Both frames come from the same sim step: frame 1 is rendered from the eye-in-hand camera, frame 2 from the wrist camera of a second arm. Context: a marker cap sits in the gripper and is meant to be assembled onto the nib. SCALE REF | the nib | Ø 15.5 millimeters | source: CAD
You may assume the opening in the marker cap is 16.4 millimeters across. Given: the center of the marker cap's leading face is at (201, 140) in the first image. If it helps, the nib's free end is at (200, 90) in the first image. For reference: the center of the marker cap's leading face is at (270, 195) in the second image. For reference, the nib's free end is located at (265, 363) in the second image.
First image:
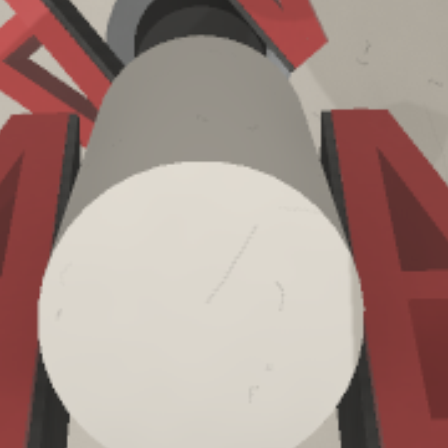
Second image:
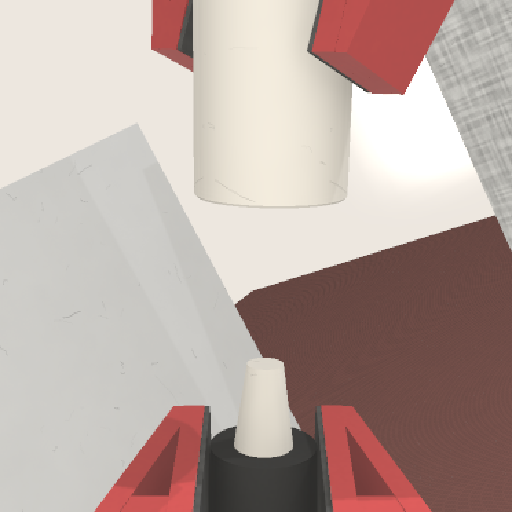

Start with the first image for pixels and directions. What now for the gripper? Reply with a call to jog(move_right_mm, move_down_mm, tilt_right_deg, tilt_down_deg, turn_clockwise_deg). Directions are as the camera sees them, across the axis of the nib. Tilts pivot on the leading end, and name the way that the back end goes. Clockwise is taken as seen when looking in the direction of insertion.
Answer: jog(0.0, -0.4, 0, 0, 0)
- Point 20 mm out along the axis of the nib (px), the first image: (201, 133)
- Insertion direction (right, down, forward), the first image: [-0.03, -0.13, 0.99]
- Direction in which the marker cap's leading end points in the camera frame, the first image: [-0.03, -0.12, 0.99]
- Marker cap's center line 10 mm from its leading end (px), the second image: (272, 109)
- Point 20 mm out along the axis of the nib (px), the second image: (268, 205)
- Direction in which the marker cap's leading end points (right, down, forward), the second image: [-0.02, 0.95, 0.30]
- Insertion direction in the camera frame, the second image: [-0.02, 0.95, 0.30]
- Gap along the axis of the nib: 21 mm
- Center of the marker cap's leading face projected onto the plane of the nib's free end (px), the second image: (267, 363)
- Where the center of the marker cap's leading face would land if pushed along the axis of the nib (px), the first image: (201, 94)
